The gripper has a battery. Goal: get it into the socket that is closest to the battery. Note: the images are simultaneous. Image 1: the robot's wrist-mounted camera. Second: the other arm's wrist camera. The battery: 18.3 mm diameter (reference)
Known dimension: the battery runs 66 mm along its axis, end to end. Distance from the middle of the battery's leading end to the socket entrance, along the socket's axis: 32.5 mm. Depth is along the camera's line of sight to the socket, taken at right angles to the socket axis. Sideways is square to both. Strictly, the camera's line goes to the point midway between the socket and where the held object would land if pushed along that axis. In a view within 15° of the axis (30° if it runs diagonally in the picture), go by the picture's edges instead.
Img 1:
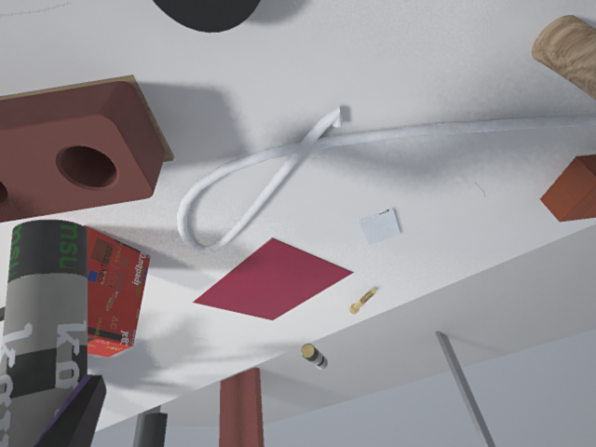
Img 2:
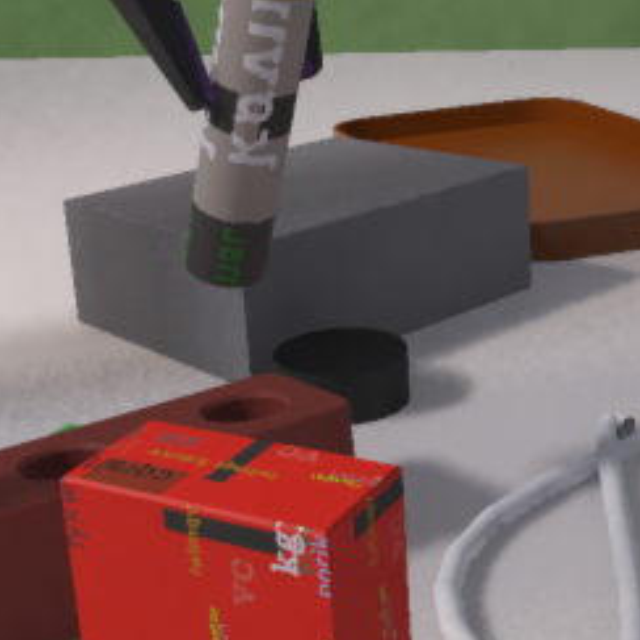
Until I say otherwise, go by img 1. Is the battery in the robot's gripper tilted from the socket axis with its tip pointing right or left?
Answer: Left
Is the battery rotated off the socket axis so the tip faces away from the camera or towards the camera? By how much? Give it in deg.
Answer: Towards, 13°
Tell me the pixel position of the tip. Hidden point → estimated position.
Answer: x=52, y=230
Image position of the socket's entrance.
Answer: x=88, y=169
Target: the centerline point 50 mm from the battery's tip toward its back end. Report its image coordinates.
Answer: x=44, y=412
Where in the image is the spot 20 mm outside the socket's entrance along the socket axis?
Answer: x=68, y=204
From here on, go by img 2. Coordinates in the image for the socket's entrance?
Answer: x=244, y=406
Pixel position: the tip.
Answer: x=224, y=267
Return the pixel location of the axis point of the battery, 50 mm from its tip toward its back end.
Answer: x=258, y=56
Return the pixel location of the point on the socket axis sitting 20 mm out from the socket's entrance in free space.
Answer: x=232, y=321
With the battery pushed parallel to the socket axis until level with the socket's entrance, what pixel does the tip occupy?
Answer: x=243, y=406
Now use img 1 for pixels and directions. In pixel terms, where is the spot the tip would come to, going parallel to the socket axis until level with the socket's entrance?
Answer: x=88, y=169
